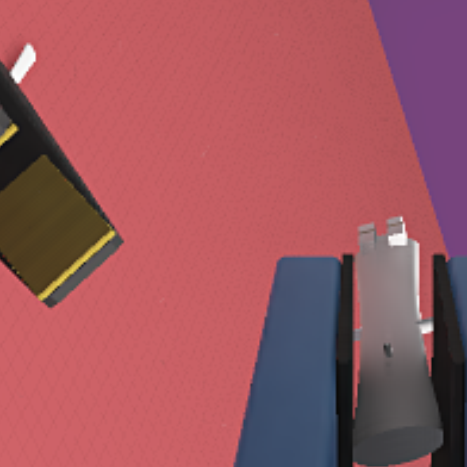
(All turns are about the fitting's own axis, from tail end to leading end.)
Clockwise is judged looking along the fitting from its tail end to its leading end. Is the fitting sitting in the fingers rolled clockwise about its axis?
no

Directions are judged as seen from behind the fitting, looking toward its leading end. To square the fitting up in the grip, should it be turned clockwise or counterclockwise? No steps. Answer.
clockwise

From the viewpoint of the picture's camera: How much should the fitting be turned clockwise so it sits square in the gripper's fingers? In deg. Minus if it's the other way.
+15

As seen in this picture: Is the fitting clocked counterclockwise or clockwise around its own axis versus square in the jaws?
counterclockwise
